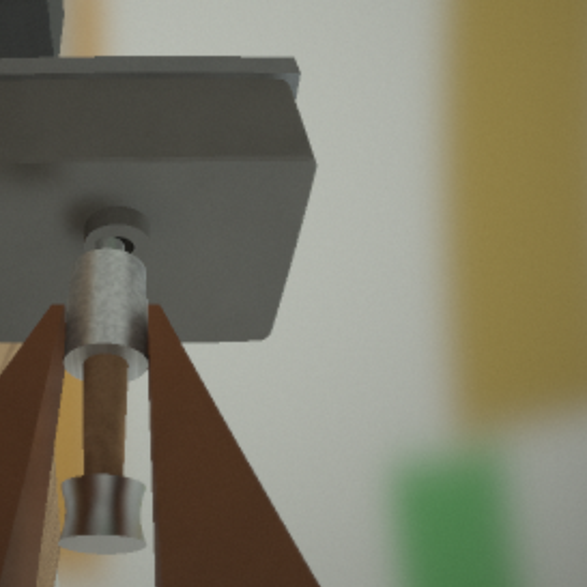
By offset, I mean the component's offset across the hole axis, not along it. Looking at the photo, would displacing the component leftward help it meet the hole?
No
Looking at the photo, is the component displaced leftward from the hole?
Yes
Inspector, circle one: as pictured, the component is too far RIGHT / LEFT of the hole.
Left
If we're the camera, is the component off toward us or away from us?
toward us
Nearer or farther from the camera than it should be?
nearer
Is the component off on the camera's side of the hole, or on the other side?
the camera's side
